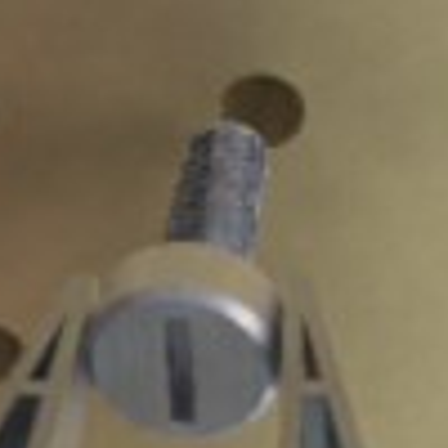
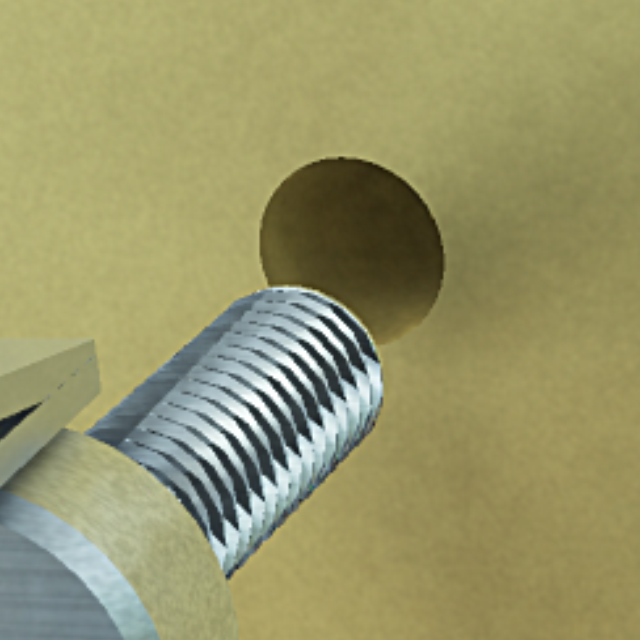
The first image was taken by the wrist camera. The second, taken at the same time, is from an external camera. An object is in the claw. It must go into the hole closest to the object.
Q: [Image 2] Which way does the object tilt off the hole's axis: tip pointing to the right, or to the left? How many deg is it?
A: 0°
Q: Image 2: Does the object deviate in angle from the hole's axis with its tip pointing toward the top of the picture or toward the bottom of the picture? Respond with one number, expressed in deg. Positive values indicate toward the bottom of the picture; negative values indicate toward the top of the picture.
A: -4
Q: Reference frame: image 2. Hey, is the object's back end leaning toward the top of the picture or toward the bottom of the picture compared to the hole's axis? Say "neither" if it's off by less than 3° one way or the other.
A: Down
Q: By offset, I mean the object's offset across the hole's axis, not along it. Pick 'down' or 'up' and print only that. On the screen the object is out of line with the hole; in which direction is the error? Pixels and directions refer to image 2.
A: down
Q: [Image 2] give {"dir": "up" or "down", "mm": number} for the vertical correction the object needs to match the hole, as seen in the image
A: {"dir": "up", "mm": 4.4}
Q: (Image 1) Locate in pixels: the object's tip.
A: (227, 156)
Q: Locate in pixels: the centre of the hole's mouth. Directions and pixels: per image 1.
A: (261, 112)
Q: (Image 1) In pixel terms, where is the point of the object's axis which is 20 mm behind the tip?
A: (209, 237)
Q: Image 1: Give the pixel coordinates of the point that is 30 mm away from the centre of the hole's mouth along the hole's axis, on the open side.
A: (254, 227)
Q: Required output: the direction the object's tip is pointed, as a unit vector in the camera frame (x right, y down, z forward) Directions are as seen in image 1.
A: [0.07, -0.52, 0.85]
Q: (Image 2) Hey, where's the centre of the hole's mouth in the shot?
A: (351, 253)
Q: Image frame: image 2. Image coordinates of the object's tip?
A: (300, 369)
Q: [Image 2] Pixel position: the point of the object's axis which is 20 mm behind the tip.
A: (171, 492)
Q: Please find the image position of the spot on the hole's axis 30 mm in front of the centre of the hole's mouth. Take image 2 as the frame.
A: (159, 390)
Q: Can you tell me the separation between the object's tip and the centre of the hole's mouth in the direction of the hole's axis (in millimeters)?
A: 11.4
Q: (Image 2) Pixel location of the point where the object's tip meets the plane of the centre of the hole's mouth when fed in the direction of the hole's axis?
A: (366, 318)
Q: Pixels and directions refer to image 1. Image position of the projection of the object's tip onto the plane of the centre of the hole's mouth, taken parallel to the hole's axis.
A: (231, 115)
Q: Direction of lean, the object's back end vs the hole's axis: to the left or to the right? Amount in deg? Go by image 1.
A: 4° left
